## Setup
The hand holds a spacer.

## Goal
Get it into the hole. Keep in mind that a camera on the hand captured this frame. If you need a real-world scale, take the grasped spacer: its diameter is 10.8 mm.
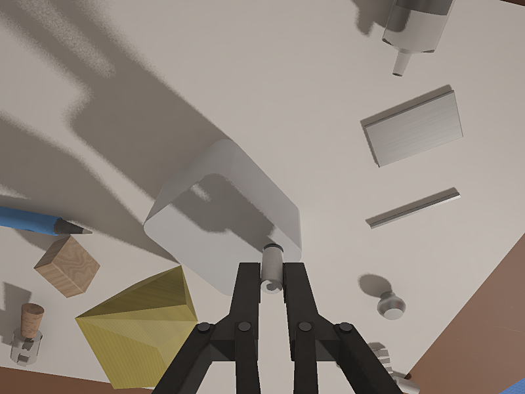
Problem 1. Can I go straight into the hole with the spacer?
Yes. It's lined up and straight, so guide it straight in.
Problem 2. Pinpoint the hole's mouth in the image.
(273, 251)
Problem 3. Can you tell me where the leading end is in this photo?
(272, 254)
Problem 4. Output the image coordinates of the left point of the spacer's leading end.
(262, 254)
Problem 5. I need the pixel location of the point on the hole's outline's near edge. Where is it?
(273, 243)
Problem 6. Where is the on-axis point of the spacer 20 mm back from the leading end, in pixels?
(271, 283)
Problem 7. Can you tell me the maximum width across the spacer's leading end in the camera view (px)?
21 px
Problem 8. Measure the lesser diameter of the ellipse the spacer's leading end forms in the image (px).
15 px
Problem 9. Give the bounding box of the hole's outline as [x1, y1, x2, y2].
[262, 243, 283, 258]
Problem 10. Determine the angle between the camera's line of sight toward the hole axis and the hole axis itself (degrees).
44°
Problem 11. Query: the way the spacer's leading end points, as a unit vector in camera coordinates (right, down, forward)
[0.06, -0.57, 0.82]
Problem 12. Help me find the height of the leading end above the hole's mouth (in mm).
2.5 mm
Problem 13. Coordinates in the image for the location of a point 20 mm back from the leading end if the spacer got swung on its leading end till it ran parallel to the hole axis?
(271, 283)
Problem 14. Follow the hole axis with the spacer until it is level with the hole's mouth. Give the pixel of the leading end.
(272, 251)
